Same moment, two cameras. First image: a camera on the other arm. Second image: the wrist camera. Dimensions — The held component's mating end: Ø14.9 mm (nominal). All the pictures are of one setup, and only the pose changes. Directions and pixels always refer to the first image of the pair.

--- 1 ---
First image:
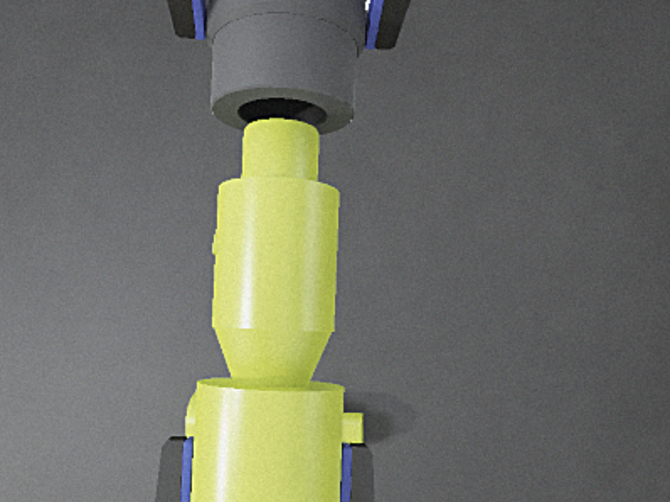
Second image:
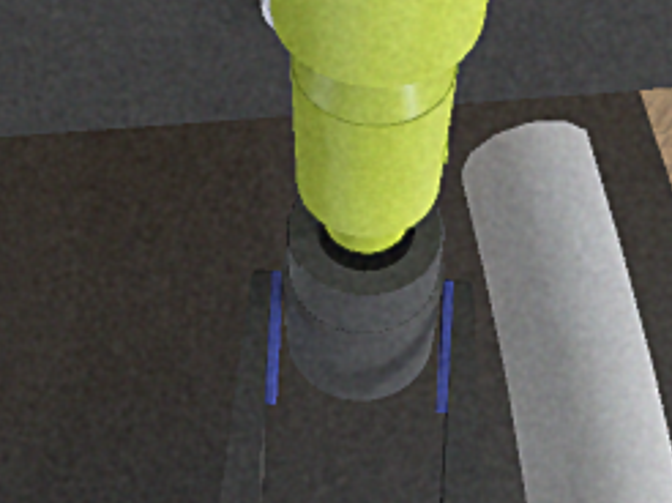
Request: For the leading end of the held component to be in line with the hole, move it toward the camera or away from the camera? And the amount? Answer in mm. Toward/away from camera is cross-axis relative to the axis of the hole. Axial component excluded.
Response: 0.0 mm
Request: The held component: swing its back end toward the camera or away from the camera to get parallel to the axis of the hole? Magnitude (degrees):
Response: 0.0 degrees
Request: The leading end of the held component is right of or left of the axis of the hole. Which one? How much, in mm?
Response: 0.0 mm

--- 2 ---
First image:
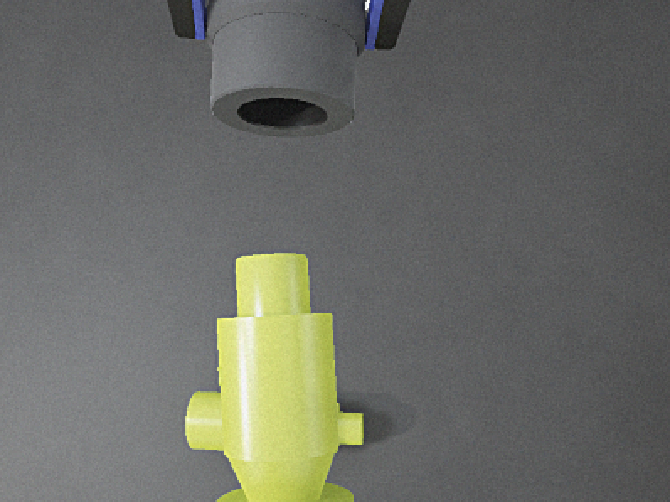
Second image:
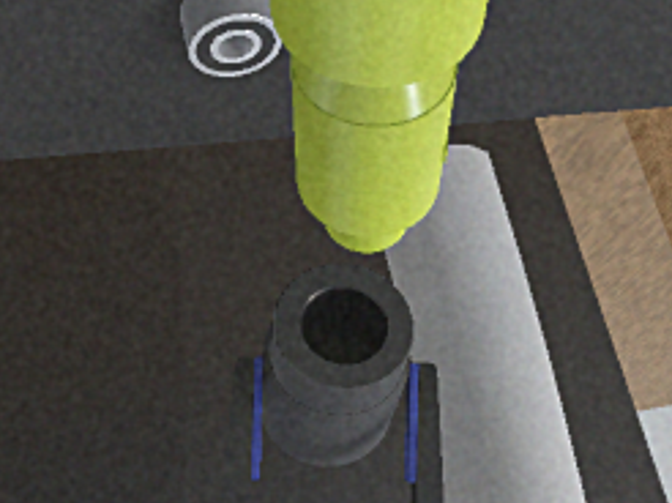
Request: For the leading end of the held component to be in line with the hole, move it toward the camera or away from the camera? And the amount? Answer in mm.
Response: Toward, 6.9 mm
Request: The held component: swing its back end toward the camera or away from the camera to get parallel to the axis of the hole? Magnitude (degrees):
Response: Toward, 1.0 degrees
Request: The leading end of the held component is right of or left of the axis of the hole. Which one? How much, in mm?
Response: Left, 1.0 mm
